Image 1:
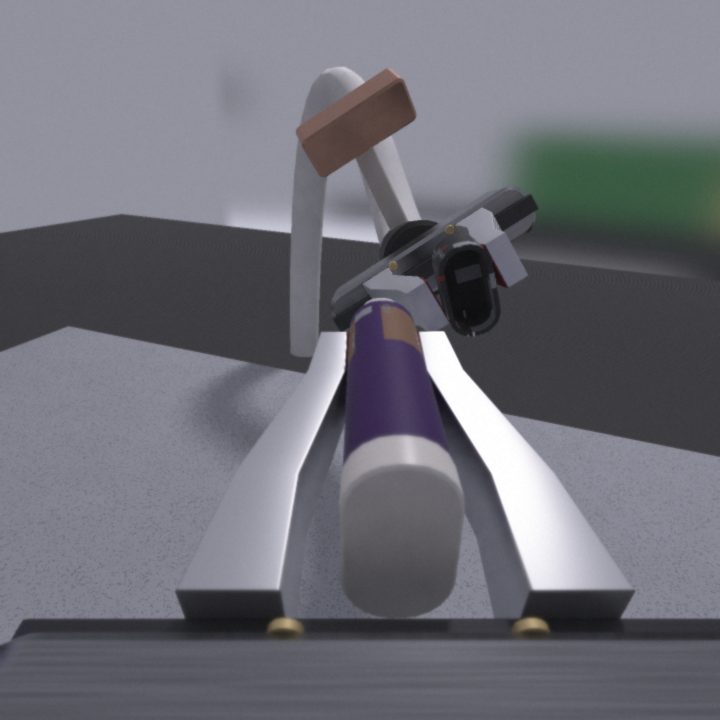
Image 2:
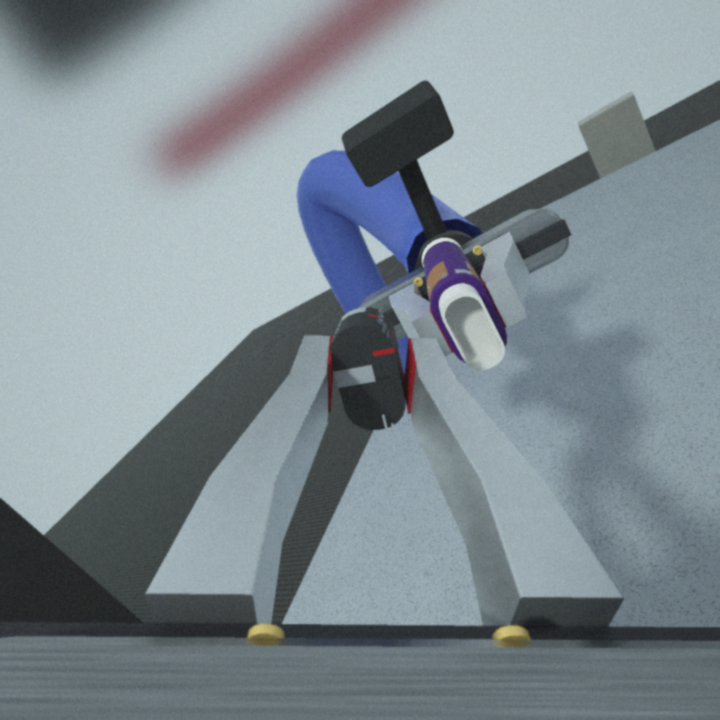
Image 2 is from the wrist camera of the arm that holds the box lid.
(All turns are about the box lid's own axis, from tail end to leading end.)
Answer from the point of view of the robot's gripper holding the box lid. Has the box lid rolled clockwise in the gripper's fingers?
No
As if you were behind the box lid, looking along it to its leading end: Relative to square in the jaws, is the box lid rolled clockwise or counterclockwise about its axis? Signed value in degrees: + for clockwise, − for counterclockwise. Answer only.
-15
